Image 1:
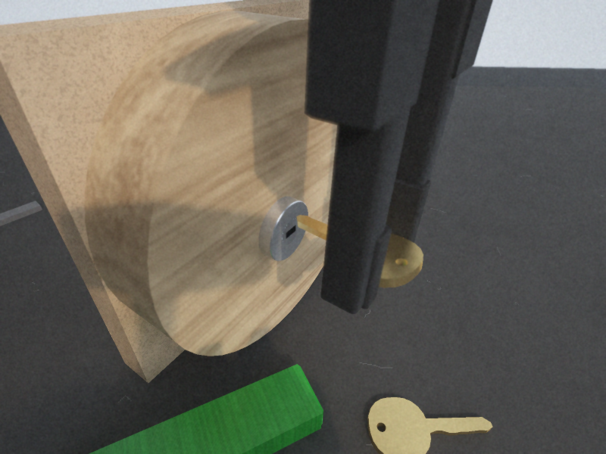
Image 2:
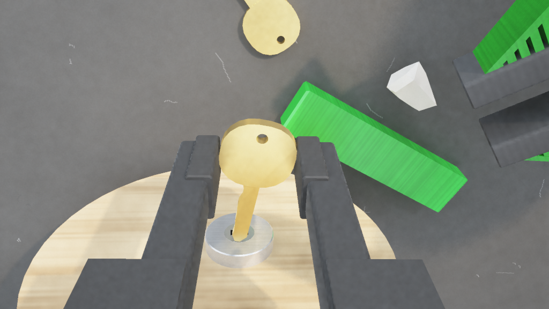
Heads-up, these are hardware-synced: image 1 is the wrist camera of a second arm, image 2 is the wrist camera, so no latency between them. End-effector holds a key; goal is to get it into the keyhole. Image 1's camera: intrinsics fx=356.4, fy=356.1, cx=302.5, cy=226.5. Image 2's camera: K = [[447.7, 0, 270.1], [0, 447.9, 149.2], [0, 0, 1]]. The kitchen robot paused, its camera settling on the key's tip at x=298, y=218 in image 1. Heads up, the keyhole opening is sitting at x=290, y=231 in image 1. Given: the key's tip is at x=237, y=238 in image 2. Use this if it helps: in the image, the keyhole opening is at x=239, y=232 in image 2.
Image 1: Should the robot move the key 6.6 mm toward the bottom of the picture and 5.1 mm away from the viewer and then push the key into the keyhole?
No. Swing the key's back end 12.6° away from the viewer, pivoting on its tip. Then make that move, and push it straight in.
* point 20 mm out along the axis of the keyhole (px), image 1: x=329, y=248
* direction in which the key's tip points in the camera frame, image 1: [-0.70, -0.34, 0.62]
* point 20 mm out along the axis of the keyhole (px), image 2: x=238, y=192
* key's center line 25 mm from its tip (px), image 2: x=248, y=191
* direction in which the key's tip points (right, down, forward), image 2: [-0.21, 0.80, 0.56]
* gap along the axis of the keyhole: 3.5 mm
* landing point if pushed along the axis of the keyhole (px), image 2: x=237, y=245
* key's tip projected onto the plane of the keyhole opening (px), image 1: x=291, y=215
